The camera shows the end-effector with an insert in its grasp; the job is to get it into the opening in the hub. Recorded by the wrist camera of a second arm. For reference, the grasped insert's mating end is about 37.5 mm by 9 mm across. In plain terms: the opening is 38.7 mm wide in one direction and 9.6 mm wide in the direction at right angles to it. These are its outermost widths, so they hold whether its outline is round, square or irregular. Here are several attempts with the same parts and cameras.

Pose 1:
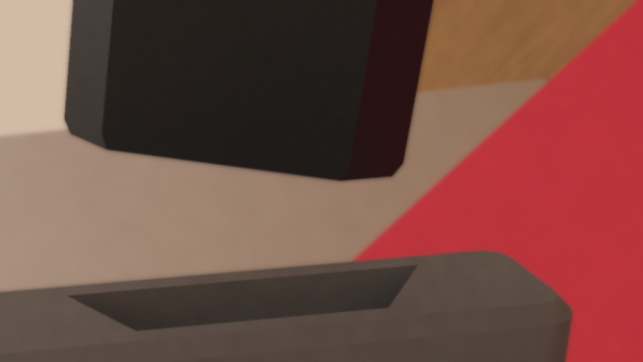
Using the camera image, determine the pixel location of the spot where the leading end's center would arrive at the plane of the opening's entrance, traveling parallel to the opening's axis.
(228, 274)

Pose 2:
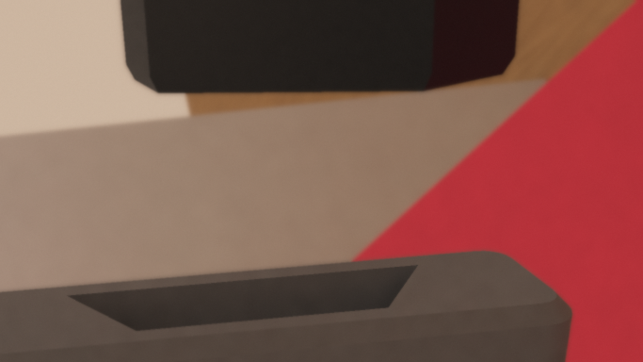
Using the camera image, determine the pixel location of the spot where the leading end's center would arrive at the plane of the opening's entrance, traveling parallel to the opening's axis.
(292, 301)

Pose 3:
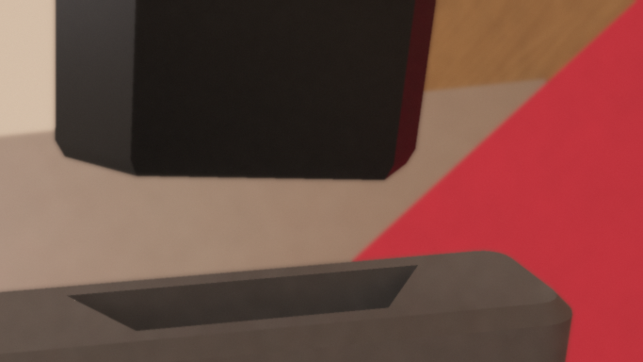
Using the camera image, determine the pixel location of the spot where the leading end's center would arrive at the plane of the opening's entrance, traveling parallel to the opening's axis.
(254, 298)

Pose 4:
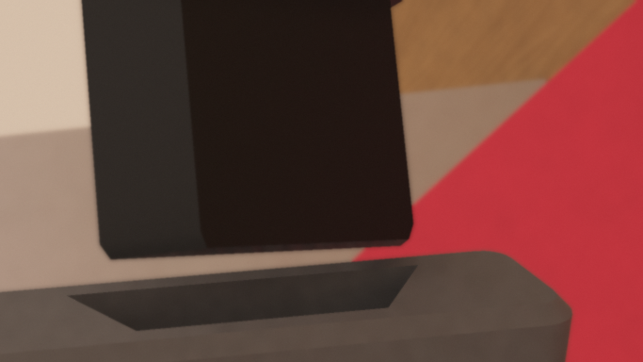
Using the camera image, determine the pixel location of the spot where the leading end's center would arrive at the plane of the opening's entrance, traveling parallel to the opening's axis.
(290, 294)

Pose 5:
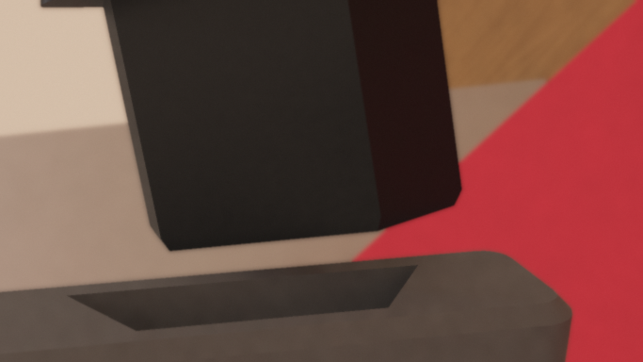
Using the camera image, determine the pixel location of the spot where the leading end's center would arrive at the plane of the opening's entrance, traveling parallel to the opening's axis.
(280, 268)

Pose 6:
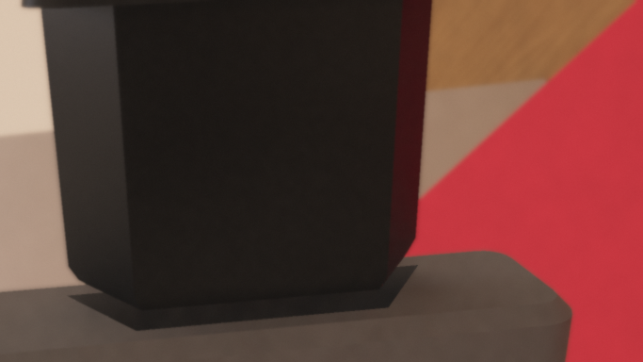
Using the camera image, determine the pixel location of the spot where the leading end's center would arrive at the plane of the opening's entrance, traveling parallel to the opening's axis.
(254, 299)

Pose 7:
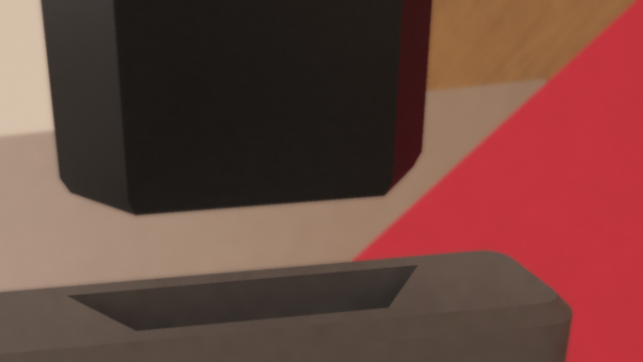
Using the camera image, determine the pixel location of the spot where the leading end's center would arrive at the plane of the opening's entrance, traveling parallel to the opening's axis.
(254, 298)

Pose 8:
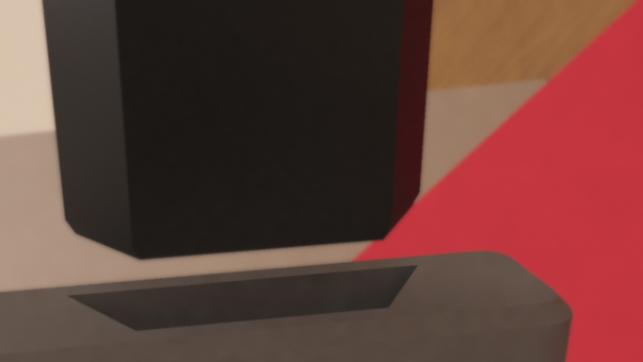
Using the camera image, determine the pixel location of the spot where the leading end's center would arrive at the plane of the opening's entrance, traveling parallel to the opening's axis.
(255, 298)
